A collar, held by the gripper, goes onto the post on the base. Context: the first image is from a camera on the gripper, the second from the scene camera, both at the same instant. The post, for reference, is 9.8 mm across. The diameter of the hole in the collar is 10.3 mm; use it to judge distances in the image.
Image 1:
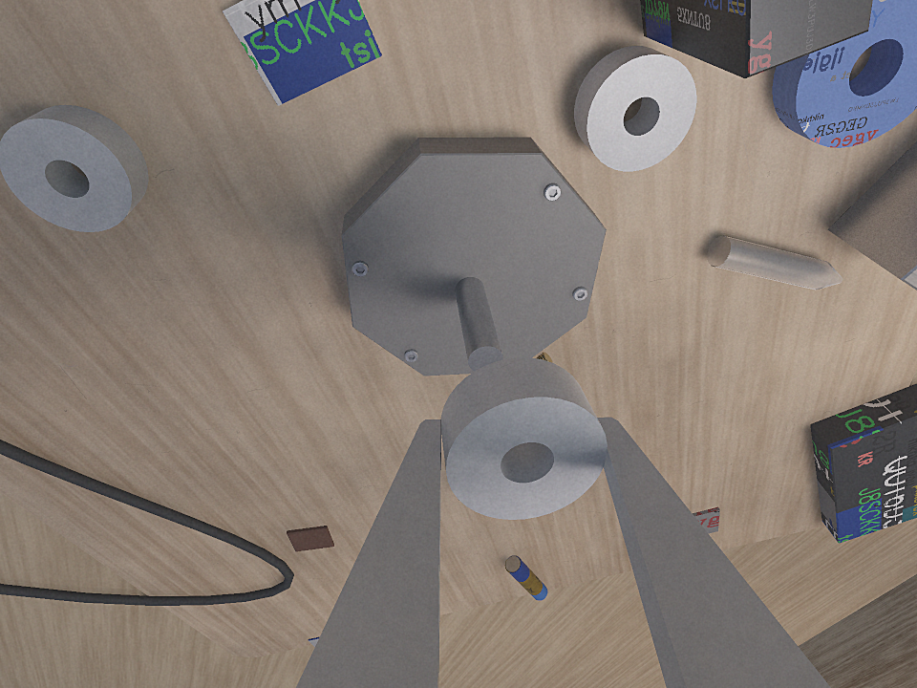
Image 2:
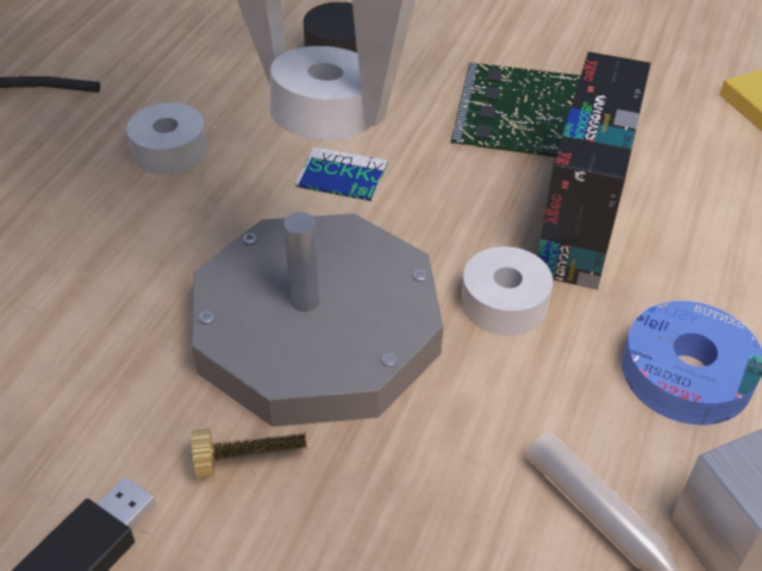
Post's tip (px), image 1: (485, 360)
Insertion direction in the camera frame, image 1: [-0.11, -0.62, 0.78]
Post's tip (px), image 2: (299, 222)
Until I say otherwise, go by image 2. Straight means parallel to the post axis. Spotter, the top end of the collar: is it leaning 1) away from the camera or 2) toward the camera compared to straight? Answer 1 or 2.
1
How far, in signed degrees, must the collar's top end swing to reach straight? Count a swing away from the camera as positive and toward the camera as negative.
-6°
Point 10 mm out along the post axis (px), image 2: (297, 198)
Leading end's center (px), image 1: (513, 418)
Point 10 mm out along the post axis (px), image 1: (491, 384)
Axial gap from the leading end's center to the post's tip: 35 mm
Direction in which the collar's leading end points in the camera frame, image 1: [-0.11, -0.51, 0.85]
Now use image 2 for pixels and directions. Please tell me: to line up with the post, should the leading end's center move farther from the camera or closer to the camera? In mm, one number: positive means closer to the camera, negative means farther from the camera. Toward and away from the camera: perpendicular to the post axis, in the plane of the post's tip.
+9
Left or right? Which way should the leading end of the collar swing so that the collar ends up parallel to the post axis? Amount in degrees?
5° right
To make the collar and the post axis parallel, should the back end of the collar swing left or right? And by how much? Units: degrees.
5° left
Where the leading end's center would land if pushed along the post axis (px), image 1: (488, 322)
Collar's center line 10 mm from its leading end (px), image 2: (324, 81)
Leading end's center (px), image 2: (323, 112)
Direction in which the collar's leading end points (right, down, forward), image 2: [-0.09, 0.76, 0.65]
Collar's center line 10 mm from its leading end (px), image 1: (523, 451)
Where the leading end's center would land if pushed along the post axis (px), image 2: (326, 201)
